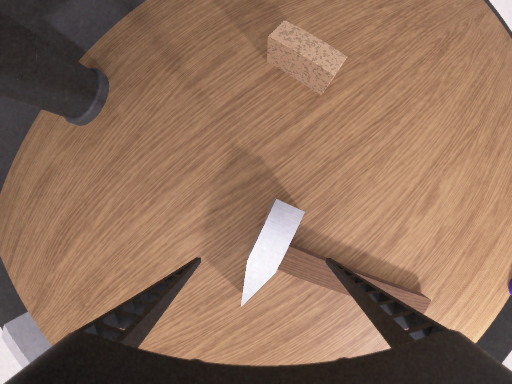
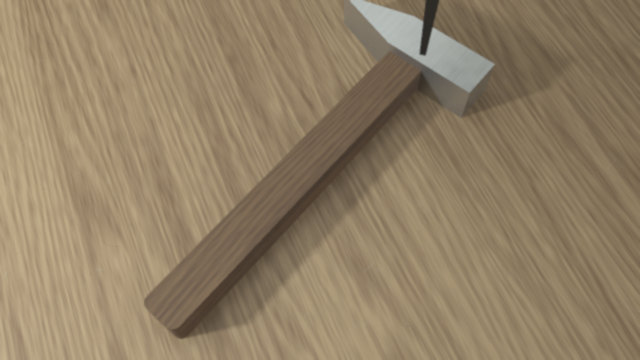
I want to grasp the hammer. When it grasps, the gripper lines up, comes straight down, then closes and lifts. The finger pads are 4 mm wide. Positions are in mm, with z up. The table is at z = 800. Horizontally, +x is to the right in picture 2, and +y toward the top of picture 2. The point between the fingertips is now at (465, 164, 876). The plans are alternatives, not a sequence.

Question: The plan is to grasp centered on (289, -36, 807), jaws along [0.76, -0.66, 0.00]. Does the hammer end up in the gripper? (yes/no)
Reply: no

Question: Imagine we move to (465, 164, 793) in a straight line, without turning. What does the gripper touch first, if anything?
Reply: The table

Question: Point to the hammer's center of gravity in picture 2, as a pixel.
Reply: (407, 70)

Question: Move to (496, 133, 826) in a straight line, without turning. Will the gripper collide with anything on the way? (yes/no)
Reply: no

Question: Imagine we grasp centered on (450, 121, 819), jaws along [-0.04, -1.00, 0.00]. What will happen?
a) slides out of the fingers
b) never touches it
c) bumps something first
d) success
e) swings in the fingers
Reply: c

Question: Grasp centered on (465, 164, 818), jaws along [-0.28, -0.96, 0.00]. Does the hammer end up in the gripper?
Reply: Yes.

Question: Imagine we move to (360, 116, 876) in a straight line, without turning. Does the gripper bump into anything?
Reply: No

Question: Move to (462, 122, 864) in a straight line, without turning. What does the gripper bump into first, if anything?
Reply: Nothing
